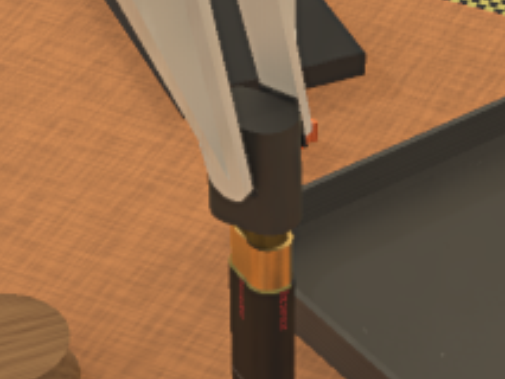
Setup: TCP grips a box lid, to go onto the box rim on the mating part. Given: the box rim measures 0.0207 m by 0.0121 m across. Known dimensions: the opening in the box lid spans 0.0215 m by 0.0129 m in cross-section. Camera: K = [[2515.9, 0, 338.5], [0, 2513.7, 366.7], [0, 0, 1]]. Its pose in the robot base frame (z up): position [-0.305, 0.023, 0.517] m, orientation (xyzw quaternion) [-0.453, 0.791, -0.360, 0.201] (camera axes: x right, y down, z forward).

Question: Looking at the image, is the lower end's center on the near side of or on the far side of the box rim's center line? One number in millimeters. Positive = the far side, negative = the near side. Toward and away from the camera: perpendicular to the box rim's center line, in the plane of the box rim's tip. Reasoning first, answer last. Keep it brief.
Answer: Lower end at (255, 212), box rim at (261, 228)
Gap along the axis ≈ 8.3 mm
Pushed straight on, it lands at (256, 236)
Its miss has a component of 8.3 px to the near side
Scale that way ≈ 2.34 px/mm
Offset = 8.3 / 2.34 = 3.5 mm
So: -3.5

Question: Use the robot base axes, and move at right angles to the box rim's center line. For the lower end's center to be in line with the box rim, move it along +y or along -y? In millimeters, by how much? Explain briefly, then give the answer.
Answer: Move right ≈ 1.3 mm, along [-0.48, -0.88, 0.00]
Move to the far side ≈ 3.6 mm, along [0.88, -0.48, 0.00]
y: 1.3 × -0.88 + 3.6 × -0.48 = -2.9 mm
So: -y, 2.9 mm

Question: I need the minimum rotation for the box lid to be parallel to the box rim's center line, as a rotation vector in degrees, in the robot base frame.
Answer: [0, -2, 0]

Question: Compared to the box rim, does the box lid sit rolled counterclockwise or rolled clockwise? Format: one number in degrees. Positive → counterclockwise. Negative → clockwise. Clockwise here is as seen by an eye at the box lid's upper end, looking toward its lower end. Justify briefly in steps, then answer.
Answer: Across its lower end, its midline runs from (215, 198) to (297, 226)
Matched to the box rim, that would run from (232, 187) to (279, 236)
So it's rolled about 30° counterclockwise
So: +30

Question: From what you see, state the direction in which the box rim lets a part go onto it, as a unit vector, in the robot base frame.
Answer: [0.00, 0.00, -1.00]

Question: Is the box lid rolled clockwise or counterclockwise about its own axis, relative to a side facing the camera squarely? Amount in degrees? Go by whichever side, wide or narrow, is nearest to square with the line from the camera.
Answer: Clockwise, 32 degrees

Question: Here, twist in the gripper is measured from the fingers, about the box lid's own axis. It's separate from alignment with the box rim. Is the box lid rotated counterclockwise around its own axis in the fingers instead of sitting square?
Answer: Yes

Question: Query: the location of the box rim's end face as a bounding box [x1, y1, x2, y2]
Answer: [229, 205, 292, 251]

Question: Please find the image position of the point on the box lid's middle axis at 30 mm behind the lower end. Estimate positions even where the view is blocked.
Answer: (252, 116)

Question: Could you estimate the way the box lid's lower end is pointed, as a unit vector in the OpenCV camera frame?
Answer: [0.01, 0.77, 0.64]

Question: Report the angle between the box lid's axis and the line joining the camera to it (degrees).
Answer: 54 degrees

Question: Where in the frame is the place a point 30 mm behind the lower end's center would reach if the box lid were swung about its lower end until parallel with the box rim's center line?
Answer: (254, 118)

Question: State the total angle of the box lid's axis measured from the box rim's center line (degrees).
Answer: 2 degrees
